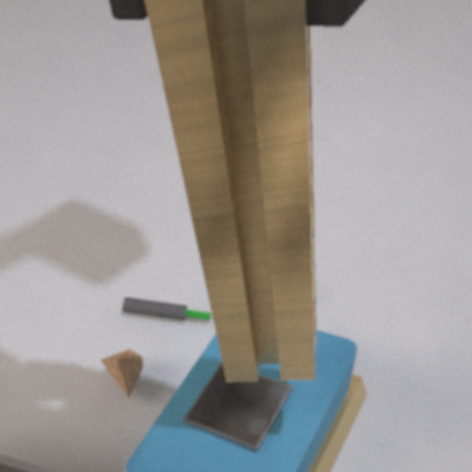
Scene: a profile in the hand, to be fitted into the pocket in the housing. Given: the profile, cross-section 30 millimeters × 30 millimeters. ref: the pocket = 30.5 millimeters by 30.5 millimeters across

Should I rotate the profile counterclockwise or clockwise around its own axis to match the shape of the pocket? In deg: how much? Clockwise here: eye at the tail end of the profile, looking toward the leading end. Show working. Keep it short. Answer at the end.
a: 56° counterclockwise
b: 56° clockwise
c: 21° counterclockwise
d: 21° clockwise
Across its leading end, its midline runs from (232, 353) to (316, 350)
Matched to the pocket, that would run from (236, 344) to (312, 360)
So it's rolled about 21° counterclockwise
Answer: d
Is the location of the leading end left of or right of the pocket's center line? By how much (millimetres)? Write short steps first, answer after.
Leading end at (273, 351), pocket at (237, 402)
Gap along the axis ≈ 24.7 mm
Pushed straight in, it lands at (273, 393)
Its miss has a component of 36.4 px right
Scale that way ≈ 2.5 px/mm
Offset = 36.4 / 2.5 = 14.6 mm
Answer: 14.6 mm right
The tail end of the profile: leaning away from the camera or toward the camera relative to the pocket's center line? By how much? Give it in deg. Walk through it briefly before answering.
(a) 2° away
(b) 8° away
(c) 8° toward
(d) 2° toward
If it were straight, the profile would be seen about 42° from end-on
It's seen about 50° from end-on
Its tail end leans 50 - 42 = 8° away from the camera, so its leading end points toward the camera
Answer: b
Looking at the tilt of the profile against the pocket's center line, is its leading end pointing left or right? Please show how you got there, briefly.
Leading end at (273, 351)
50 mm back along its center line: (258, 215)
If it were straight, that would be at (271, 228)
The difference has a component of 11.9 px left
At about 3.66 px/mm, that's 11.9 / 3.66 = 3.3 mm
Its tail end leans asin(3.3 / 50) = 4° that way, so its leading end points right
Answer: right
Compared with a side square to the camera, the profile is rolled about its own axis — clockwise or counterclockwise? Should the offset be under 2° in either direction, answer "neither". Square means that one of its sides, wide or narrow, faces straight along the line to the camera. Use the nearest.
clockwise
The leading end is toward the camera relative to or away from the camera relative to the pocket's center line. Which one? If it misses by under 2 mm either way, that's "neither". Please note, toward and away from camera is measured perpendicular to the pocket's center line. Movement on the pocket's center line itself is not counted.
away
